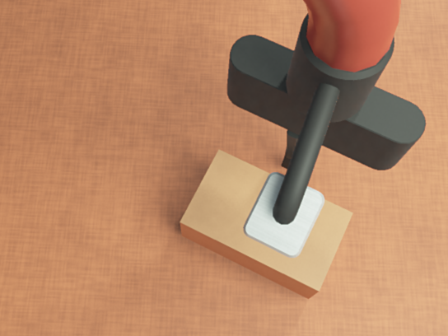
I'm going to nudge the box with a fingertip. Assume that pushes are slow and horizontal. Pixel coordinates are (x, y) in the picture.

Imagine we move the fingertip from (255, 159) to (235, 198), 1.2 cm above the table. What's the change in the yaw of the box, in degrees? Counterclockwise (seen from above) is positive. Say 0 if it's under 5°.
18
